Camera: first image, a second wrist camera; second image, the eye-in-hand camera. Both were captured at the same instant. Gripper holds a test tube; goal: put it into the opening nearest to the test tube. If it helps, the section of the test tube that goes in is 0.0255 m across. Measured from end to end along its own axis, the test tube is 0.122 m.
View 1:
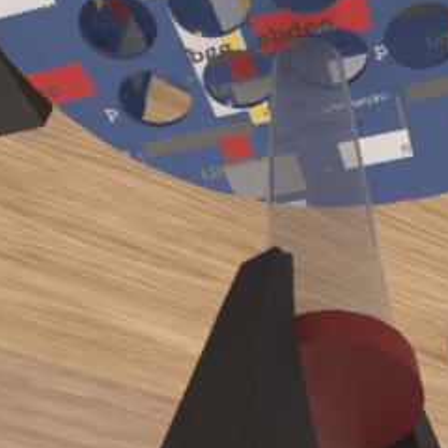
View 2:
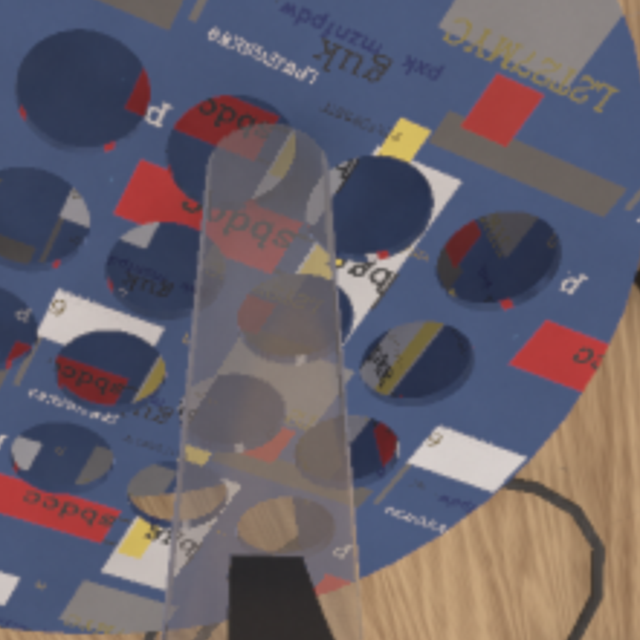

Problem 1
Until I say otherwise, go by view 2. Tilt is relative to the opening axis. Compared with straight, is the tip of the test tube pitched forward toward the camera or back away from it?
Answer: The tip is pitched forward toward the camera.
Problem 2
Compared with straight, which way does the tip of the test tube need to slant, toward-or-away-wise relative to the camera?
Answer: Away from the camera
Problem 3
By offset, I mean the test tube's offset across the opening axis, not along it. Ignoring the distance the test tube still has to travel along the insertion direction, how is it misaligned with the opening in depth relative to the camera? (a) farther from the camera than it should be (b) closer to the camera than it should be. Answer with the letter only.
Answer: a
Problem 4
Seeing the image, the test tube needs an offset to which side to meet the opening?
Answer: The left
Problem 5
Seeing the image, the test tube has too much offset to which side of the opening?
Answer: The right
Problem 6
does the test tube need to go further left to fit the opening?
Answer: yes
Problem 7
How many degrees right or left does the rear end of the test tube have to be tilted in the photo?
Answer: 6° right.
